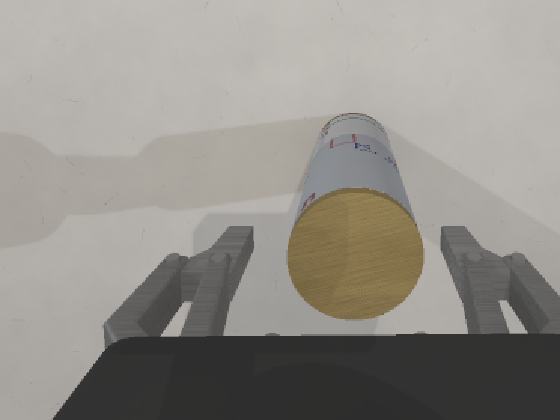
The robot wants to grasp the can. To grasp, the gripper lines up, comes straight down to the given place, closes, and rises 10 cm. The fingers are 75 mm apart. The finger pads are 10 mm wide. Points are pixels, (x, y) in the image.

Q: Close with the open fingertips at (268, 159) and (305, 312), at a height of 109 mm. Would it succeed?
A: No
